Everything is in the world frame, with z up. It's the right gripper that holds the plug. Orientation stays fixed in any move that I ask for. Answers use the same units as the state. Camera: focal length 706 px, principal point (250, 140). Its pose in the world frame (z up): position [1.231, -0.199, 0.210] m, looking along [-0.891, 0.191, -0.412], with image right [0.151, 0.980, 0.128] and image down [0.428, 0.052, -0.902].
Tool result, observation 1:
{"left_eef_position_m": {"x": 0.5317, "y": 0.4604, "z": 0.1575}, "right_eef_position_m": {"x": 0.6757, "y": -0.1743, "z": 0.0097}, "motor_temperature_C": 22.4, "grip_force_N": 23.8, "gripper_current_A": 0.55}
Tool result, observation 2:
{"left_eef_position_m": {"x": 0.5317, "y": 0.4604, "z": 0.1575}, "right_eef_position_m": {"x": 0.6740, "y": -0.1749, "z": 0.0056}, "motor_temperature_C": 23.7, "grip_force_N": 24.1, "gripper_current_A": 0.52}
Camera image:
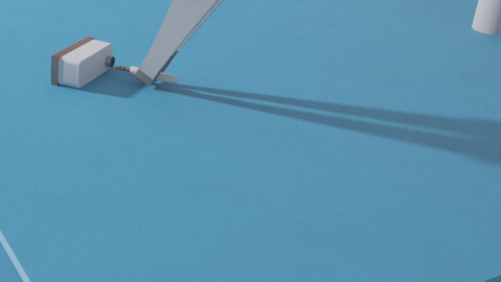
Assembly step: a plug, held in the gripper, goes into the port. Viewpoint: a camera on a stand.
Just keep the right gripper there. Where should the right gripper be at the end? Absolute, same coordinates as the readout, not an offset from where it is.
{"x": 0.6740, "y": -0.1749, "z": 0.0056}
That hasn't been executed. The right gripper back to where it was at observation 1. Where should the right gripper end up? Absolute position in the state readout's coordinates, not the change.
{"x": 0.6757, "y": -0.1743, "z": 0.0097}
